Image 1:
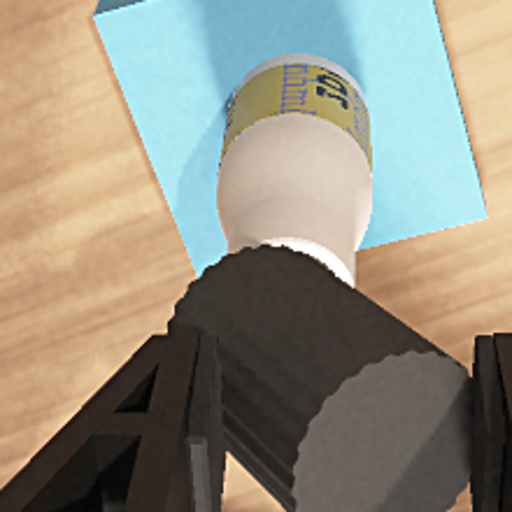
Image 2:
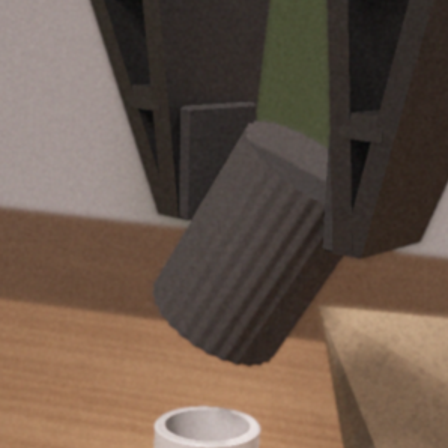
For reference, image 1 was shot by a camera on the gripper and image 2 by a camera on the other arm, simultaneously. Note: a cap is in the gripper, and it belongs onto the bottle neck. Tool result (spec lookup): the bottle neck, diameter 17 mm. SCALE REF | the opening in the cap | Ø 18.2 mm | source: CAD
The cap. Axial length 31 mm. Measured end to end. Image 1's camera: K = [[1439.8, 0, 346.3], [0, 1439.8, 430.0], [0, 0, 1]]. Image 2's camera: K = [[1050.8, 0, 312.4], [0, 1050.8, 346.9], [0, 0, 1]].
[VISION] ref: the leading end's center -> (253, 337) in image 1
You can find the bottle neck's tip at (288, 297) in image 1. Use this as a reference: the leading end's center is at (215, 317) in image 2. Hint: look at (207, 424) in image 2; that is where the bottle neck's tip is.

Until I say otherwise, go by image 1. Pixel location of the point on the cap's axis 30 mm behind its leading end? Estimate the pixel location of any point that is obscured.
(389, 452)

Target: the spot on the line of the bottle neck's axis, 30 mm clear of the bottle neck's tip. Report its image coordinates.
(279, 440)

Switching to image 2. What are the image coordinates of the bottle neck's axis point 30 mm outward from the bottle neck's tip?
(214, 243)

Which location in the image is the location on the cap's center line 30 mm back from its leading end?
(310, 170)

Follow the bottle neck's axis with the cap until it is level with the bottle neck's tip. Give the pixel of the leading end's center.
(212, 412)

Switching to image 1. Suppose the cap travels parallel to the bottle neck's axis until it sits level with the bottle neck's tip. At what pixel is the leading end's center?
(260, 265)

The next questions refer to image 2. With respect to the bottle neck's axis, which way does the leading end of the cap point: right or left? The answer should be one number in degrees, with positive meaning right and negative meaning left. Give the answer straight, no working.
-26

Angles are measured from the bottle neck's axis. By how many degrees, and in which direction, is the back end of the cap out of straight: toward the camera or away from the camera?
17°, toward the camera

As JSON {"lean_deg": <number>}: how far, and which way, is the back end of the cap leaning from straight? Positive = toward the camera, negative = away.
{"lean_deg": 17}

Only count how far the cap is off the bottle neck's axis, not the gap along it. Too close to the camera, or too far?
Too far.

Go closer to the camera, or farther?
Closer.

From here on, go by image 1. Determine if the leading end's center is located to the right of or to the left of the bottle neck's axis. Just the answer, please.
left

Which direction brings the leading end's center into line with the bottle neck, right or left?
right
